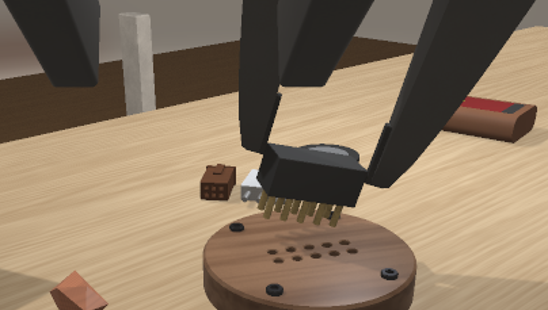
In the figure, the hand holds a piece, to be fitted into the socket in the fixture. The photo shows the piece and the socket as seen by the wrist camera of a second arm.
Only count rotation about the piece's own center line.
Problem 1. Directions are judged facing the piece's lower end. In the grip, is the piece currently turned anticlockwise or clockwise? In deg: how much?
22 degrees clockwise

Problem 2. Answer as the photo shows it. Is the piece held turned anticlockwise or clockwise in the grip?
Anticlockwise
